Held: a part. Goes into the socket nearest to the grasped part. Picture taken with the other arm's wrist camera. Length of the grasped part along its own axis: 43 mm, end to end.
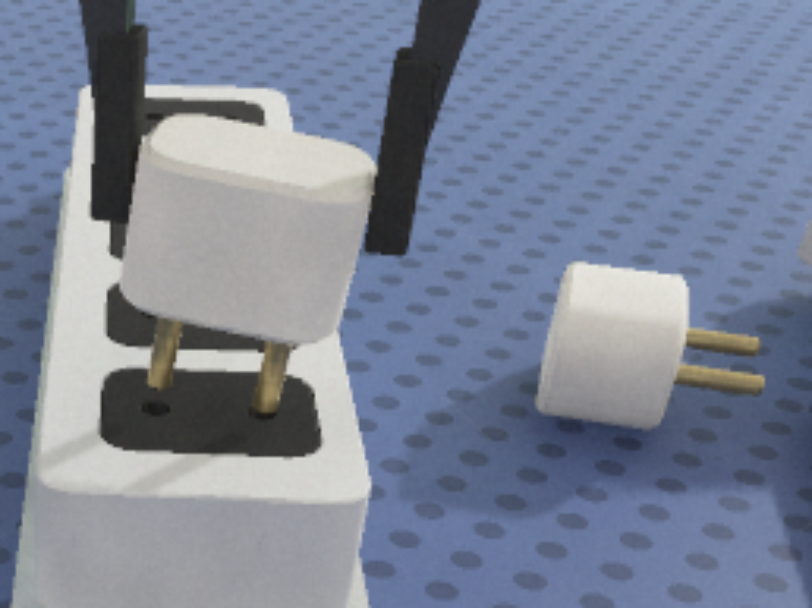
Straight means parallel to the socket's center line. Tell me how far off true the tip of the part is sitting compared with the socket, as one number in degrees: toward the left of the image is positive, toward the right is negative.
5.2°

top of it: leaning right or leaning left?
right

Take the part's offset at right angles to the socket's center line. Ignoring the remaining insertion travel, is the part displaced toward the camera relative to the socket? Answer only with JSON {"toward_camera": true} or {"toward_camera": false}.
{"toward_camera": true}

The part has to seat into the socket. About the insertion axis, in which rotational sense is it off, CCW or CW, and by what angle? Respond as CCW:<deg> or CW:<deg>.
CW:12.5

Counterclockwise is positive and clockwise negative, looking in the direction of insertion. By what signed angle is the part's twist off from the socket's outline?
-12.5°
